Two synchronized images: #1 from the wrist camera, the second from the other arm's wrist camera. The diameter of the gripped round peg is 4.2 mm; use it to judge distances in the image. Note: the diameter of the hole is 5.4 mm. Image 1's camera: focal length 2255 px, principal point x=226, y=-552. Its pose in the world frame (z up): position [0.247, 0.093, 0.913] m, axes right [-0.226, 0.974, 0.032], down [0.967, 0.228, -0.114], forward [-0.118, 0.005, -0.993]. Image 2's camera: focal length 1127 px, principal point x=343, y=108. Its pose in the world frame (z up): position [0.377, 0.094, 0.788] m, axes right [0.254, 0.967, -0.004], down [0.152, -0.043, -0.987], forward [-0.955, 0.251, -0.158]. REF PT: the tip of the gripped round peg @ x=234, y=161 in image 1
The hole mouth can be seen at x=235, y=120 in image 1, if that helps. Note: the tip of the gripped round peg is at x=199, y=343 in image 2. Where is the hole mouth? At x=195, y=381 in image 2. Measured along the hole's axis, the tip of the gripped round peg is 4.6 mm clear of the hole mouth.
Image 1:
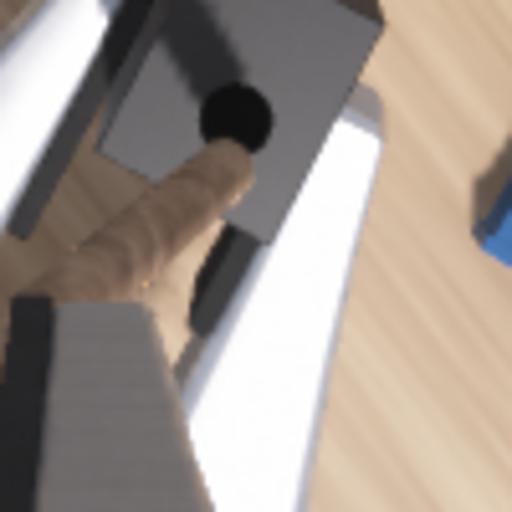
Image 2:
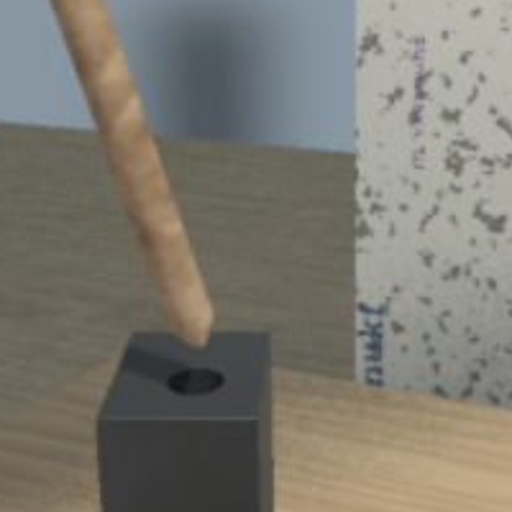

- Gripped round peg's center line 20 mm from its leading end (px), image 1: x=146, y=236
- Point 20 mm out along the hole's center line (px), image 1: x=235, y=203
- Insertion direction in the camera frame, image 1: [0.01, 0.04, 1.00]
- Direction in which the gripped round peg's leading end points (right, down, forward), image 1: [0.28, 0.07, 0.96]
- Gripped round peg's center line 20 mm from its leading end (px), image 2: x=130, y=149
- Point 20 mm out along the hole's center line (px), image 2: x=188, y=179
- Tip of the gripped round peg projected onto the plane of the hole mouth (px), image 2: x=200, y=389
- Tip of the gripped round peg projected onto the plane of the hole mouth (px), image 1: x=235, y=143
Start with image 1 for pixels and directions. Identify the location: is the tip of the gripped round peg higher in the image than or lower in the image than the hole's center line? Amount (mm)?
2 mm lower
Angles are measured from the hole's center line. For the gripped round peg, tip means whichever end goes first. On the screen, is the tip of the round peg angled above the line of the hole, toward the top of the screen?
No
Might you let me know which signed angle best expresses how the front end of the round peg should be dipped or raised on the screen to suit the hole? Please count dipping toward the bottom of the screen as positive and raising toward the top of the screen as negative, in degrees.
-2°
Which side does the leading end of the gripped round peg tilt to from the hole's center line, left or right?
Right
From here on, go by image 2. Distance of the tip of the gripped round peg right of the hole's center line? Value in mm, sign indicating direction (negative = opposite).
0
